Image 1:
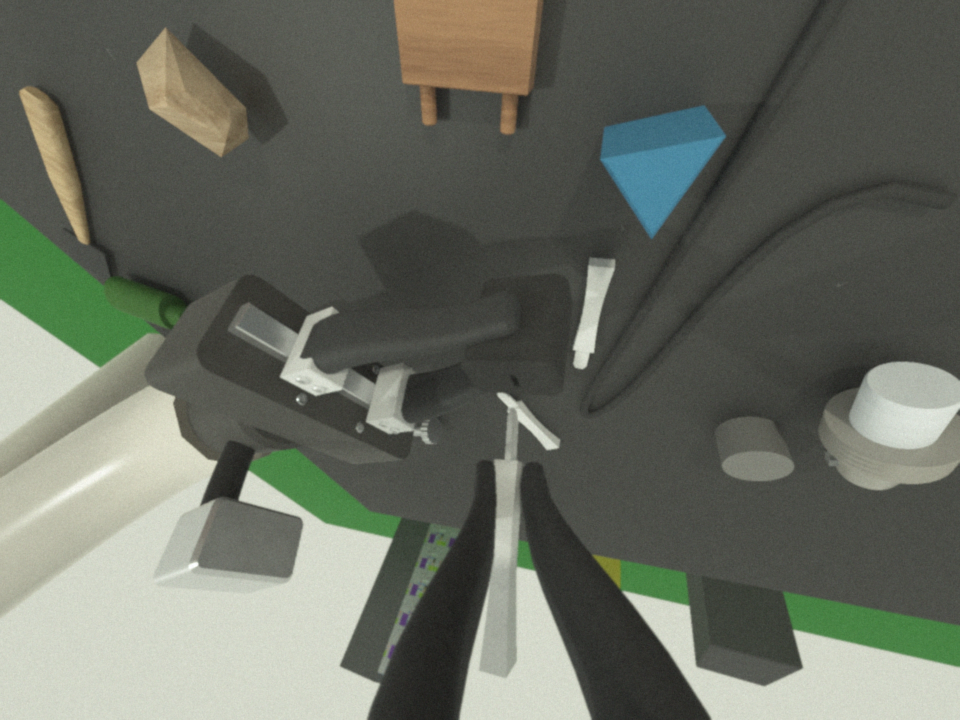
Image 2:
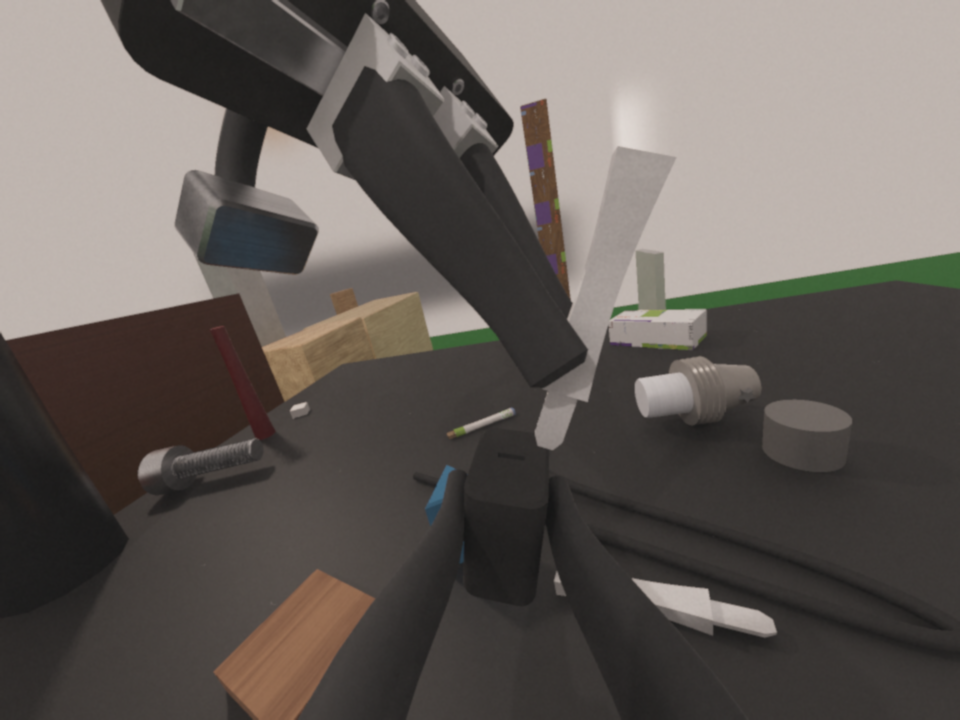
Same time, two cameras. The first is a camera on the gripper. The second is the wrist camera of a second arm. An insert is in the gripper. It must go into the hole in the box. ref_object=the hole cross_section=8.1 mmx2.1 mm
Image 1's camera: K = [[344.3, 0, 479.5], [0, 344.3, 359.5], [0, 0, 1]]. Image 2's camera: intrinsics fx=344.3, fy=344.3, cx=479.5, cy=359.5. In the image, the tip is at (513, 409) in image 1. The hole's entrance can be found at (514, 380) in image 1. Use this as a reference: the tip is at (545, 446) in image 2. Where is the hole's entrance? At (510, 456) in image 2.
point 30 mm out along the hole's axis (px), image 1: (498, 467)
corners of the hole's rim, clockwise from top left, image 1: (508, 375), (515, 375), (520, 386), (514, 386)
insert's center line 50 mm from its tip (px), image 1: (504, 567)
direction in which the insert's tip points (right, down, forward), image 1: [0.09, -0.93, 0.36]
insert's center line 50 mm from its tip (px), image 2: (603, 271)
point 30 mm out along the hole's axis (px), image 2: (517, 365)
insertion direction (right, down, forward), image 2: [-0.03, 0.93, 0.38]
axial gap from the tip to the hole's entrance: 6.4 mm
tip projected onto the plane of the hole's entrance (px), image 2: (543, 465)
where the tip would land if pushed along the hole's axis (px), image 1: (516, 393)
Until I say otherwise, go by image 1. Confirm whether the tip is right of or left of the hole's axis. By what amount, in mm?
right, 1.4 mm
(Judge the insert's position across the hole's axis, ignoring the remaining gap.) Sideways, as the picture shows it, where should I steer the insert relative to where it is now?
Further left
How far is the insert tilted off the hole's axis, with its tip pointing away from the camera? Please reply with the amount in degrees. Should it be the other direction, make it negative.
-9
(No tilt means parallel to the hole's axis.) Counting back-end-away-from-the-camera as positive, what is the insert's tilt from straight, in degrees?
9 degrees
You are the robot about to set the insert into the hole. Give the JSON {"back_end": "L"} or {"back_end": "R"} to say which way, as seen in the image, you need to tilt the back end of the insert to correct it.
{"back_end": "L"}
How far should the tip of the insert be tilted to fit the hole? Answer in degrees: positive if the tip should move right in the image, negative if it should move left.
+7°
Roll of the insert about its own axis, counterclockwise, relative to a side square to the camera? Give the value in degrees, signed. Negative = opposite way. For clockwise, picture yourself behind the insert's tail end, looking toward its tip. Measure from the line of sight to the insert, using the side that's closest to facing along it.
+16
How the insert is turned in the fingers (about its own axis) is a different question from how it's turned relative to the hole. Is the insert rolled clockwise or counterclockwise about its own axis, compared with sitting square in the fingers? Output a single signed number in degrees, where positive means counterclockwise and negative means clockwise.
+20
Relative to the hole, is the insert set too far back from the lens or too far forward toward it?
Too far back from the lens, 9.7 mm.
